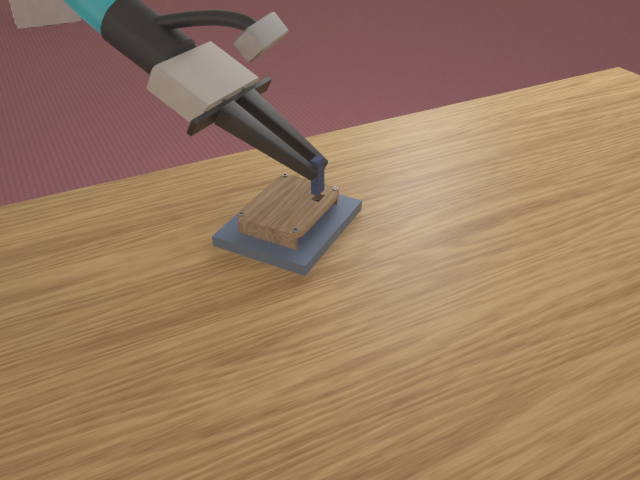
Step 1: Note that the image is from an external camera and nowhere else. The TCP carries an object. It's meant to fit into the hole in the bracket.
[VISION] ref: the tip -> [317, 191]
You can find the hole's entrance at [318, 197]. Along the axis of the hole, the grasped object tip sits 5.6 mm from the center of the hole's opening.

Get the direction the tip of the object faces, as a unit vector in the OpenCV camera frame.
[0.01, 0.80, 0.60]
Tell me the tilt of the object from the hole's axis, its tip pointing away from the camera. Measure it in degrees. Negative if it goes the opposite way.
2
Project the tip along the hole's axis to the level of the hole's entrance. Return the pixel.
[317, 196]
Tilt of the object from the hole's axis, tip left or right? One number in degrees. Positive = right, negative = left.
1
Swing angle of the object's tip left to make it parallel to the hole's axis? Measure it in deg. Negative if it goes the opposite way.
1
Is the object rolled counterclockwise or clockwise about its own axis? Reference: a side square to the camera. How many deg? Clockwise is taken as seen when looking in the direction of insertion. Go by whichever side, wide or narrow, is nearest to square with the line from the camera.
Can't tell exactly from this view: somewhere between 53° clockwise and 20° clockwise. A closer look or another angle would help.
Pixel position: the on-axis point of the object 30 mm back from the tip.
[317, 165]
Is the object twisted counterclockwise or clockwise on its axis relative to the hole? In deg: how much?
Hard to tell from this view: somewhere between 9° clockwise and 24° counterclockwise. A closer look or another angle would help.
